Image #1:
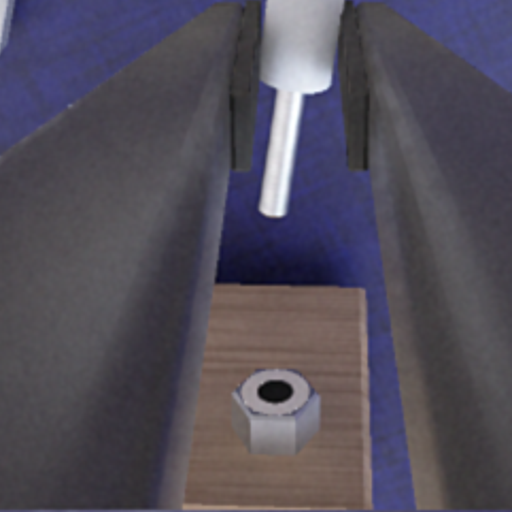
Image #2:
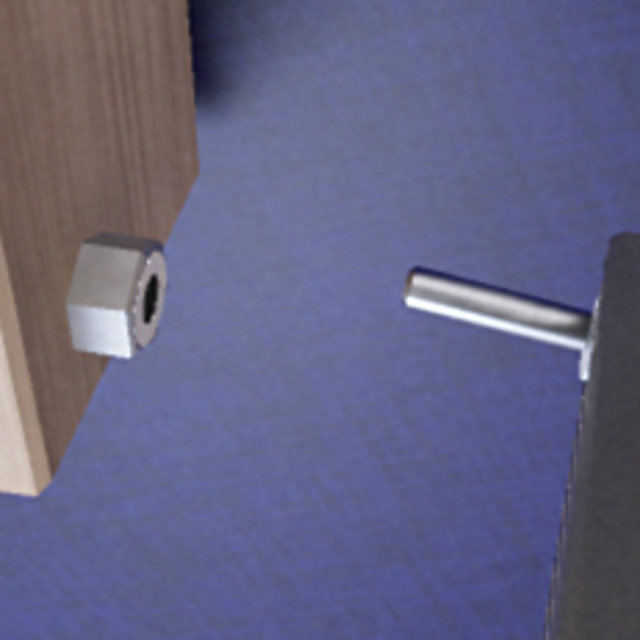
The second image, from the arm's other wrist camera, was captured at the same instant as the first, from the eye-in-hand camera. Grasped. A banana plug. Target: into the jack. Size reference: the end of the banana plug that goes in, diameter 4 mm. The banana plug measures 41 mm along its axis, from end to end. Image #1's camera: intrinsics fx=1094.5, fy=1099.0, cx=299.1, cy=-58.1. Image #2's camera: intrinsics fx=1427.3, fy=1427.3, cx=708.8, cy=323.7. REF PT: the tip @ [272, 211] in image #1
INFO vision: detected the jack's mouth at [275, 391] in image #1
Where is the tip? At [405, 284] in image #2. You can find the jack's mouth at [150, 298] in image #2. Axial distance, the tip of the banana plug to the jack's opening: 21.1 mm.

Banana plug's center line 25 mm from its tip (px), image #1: [302, 22]
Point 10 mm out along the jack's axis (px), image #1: [274, 320]
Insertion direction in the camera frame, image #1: [0.00, 0.96, 0.27]
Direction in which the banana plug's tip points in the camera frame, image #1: [-0.15, 0.95, 0.26]
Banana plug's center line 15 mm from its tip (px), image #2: [562, 325]
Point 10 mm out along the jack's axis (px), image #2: [265, 316]
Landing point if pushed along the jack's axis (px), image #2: [171, 248]
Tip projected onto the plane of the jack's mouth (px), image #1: [273, 359]

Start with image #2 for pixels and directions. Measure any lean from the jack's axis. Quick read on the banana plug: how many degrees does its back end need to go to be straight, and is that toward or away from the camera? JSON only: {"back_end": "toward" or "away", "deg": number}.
{"back_end": "toward", "deg": 6}

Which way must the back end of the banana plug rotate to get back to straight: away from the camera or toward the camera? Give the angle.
Toward the camera, 6°

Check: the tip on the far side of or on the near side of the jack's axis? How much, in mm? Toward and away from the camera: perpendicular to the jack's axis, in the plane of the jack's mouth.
Far side, 4.1 mm

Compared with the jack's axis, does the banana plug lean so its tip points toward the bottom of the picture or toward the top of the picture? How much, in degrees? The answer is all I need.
Up, 6 degrees

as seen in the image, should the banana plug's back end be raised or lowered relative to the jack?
it should be raised.

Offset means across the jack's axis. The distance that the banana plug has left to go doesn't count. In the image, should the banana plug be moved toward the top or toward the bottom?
Bottom

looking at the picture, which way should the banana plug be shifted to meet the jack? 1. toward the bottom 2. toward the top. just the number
1
